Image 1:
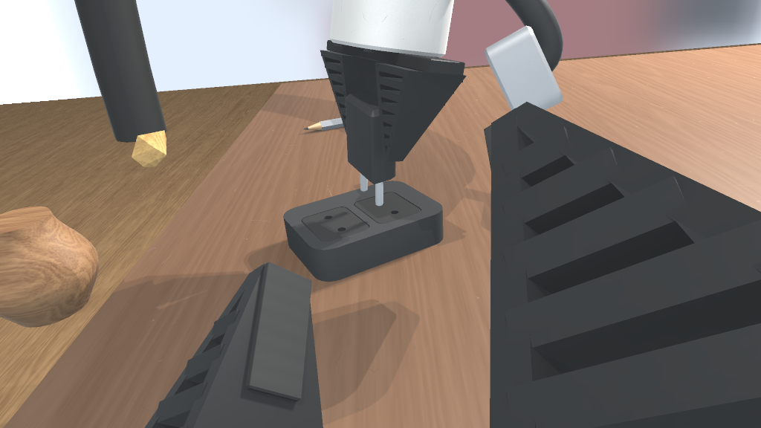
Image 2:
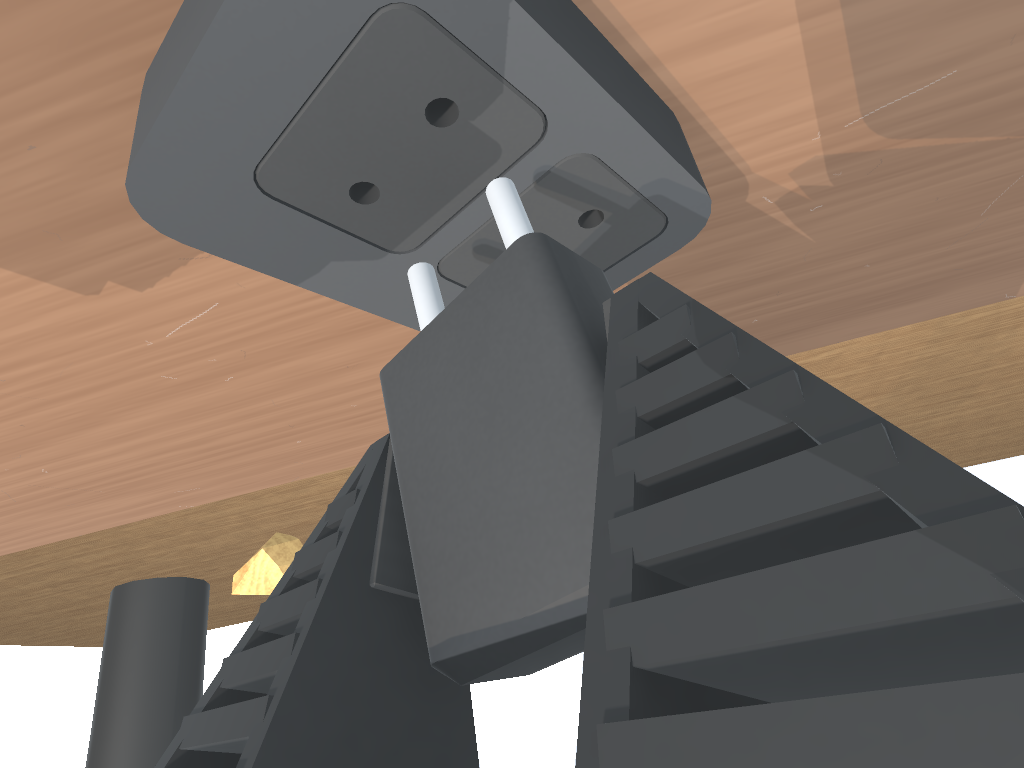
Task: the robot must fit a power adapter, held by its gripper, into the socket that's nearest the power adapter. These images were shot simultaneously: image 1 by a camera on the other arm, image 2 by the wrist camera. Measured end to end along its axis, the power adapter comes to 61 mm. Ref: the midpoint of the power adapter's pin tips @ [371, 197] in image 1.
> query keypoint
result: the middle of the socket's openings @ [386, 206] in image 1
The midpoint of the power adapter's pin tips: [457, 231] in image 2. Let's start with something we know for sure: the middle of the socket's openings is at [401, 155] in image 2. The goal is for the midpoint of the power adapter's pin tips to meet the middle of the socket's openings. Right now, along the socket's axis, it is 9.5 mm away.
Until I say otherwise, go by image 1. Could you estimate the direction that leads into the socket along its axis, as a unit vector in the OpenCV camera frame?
[0.08, 0.89, 0.44]
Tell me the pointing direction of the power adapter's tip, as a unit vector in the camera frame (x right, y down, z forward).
[0.00, 0.83, 0.55]
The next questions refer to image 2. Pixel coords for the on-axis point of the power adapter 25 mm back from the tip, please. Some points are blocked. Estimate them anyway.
[497, 358]
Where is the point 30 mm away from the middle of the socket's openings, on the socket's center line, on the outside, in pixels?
[418, 322]
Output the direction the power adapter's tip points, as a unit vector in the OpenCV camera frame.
[-0.26, -0.81, 0.53]
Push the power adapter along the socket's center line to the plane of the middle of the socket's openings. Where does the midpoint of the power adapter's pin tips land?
[450, 185]
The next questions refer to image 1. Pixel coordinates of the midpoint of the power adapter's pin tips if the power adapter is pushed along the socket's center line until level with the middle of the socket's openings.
[372, 211]
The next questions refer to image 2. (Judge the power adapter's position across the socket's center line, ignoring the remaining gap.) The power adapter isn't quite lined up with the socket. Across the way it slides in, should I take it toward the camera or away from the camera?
toward
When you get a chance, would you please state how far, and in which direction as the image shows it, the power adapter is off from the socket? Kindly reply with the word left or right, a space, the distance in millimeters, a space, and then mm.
right 7.0 mm
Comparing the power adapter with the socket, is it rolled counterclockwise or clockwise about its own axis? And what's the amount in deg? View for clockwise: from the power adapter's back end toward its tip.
0 degrees
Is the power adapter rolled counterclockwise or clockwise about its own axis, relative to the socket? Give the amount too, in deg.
0 degrees
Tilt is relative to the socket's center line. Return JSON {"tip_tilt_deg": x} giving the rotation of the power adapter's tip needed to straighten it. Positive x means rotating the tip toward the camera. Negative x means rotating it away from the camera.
{"tip_tilt_deg": 6}
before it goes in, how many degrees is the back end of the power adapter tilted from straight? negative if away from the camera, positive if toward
+6°
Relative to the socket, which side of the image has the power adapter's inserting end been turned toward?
Left
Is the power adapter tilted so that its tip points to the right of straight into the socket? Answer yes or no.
no
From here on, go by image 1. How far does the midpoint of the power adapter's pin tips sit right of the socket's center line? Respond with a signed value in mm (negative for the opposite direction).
-8.8
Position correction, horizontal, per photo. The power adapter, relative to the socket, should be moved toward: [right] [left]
Right
